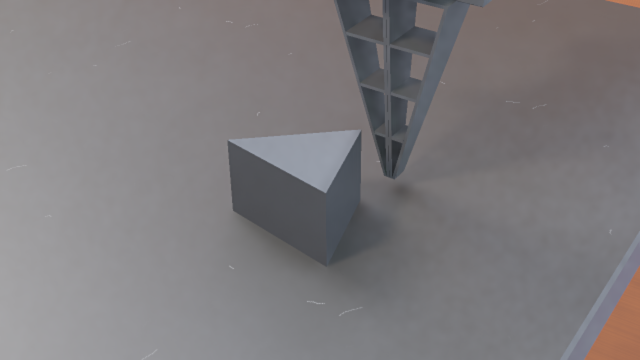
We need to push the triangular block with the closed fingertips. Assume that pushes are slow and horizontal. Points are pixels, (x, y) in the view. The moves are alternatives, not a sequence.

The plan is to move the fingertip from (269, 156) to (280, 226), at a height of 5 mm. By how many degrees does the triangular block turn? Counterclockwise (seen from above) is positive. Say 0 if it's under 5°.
52

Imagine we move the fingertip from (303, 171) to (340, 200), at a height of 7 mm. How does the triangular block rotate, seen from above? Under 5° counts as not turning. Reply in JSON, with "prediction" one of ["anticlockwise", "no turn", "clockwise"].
{"prediction": "clockwise"}

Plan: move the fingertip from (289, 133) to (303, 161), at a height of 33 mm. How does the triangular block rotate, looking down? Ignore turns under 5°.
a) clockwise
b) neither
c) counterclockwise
b

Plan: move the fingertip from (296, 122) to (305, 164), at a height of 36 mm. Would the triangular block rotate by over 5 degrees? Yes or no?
No

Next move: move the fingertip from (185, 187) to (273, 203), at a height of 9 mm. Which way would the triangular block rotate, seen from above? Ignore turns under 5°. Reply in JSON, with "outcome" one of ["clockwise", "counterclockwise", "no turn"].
{"outcome": "no turn"}
